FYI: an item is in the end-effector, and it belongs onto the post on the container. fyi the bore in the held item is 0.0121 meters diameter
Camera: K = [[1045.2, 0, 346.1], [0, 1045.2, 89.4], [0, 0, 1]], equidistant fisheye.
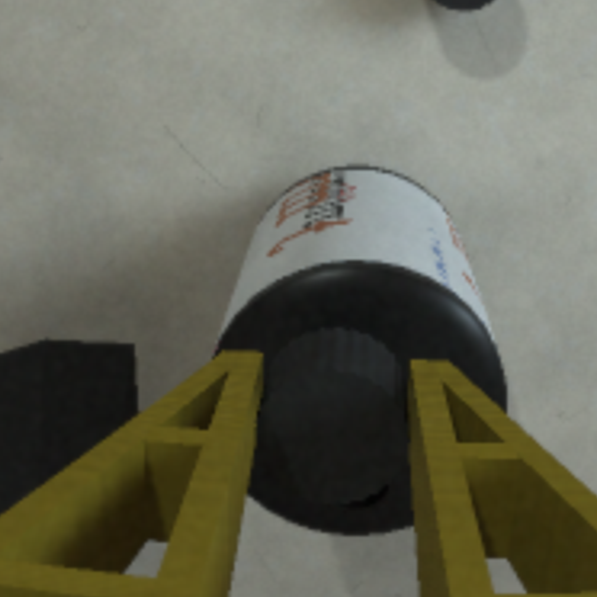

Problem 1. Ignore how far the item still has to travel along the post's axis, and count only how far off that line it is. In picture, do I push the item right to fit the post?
Yes
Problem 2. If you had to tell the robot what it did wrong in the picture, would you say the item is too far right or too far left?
I'd say it's too far left.
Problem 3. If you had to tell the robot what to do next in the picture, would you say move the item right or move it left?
I'd say move it right.
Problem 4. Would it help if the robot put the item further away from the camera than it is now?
Yes
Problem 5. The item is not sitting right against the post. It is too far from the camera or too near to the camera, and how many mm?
Too near to the camera, by 13.4 mm.
